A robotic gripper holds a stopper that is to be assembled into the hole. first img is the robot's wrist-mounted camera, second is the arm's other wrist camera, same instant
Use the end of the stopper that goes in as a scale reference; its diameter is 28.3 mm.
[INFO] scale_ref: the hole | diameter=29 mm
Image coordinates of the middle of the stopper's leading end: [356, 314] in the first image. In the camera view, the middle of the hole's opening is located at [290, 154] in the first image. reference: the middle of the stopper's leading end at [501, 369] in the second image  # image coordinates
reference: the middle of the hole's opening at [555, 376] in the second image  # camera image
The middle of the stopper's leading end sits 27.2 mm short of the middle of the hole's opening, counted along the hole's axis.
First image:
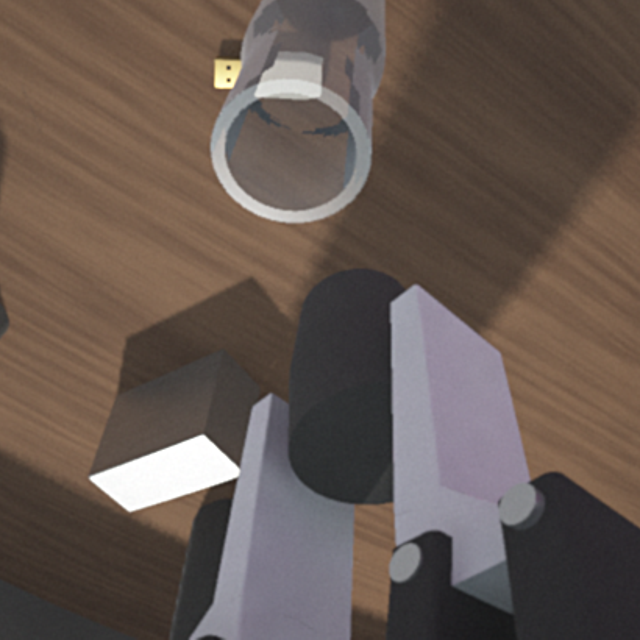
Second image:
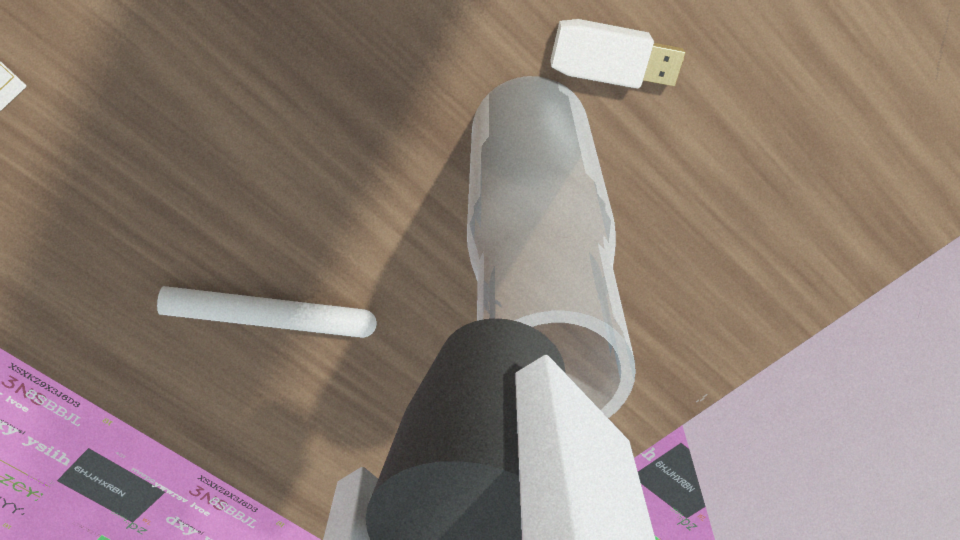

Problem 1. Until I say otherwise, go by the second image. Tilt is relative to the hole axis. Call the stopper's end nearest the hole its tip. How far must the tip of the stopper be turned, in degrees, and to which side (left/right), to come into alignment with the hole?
7.8 degrees, left
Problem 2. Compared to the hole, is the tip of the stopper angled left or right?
Right.
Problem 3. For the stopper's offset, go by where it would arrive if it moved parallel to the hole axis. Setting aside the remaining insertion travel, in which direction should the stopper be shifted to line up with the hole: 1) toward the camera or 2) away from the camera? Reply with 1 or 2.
2
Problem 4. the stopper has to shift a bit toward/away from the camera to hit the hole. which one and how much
away, 24.5 mm
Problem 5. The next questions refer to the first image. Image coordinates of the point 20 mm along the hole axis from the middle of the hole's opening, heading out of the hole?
[279, 202]
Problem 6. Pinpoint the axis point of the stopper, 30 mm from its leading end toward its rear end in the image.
[375, 420]
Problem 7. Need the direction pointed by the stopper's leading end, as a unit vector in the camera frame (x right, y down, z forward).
[-0.12, -0.49, 0.86]
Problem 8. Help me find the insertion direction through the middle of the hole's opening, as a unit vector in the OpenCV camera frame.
[0.01, -0.53, 0.84]
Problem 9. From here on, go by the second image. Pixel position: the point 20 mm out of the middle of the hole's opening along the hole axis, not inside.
[561, 440]
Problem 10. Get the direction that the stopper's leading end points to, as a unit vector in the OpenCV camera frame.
[0.14, -0.55, 0.82]
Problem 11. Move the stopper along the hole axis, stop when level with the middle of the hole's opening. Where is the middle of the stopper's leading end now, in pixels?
[500, 285]
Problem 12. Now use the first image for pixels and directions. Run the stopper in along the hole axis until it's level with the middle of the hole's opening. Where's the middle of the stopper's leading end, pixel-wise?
[359, 239]
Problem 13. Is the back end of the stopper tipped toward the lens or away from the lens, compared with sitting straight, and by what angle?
Toward the lens, 3.4°
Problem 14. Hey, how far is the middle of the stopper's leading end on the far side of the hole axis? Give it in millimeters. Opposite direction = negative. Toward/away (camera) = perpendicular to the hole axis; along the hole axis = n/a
19.8
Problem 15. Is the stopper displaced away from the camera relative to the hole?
Yes
